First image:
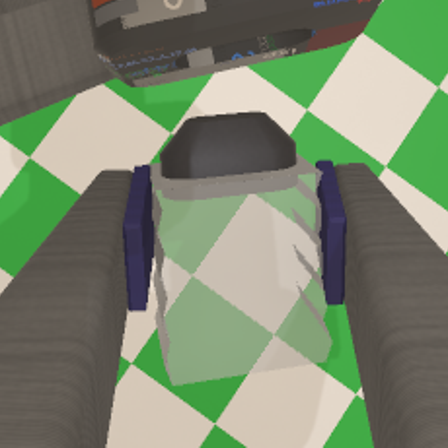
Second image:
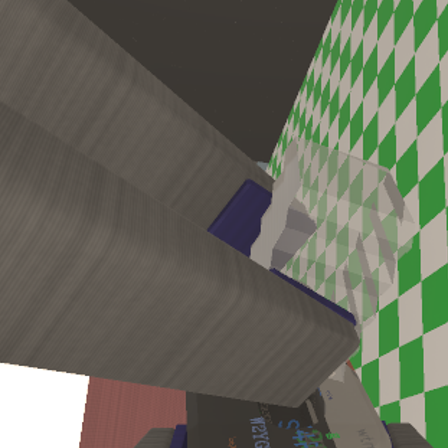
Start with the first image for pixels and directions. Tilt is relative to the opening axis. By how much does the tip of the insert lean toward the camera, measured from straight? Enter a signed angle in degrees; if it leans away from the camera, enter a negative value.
17°
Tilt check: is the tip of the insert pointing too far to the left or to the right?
right
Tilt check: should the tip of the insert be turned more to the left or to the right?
left
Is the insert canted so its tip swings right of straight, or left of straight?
Right
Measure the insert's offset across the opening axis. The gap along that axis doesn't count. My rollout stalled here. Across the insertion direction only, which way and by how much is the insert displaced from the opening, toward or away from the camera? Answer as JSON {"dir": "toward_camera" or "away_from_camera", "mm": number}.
{"dir": "toward_camera", "mm": 4}
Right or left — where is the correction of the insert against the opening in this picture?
Right
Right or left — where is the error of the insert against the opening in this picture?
Left
